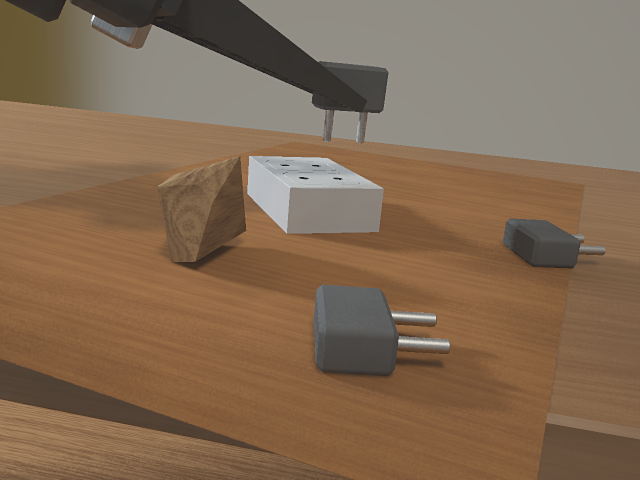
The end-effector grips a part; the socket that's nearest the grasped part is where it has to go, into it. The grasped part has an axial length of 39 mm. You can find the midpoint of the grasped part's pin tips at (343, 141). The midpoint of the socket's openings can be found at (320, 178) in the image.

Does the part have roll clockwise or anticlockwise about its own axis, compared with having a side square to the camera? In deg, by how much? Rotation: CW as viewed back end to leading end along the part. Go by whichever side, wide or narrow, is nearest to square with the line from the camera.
24.6° anticlockwise

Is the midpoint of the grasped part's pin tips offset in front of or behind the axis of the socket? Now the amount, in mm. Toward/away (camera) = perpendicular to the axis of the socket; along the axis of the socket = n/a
Unclear from this view: somewhere between 0 mm and 12 mm behind. I'd look again from closer, or from another side.

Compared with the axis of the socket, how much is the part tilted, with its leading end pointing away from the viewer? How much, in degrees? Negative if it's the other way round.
1.1

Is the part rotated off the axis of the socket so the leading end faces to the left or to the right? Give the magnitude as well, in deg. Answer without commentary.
1.4° left
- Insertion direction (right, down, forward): [-0.08, 0.95, 0.29]
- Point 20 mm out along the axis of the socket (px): (324, 140)
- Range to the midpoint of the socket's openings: 33.6 cm
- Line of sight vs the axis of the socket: 78.8°
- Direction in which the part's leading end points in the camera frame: [-0.11, 0.95, 0.31]
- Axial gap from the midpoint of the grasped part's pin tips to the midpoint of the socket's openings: 19 mm
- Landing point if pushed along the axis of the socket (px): (340, 178)
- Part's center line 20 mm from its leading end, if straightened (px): (347, 103)
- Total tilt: 1.8°
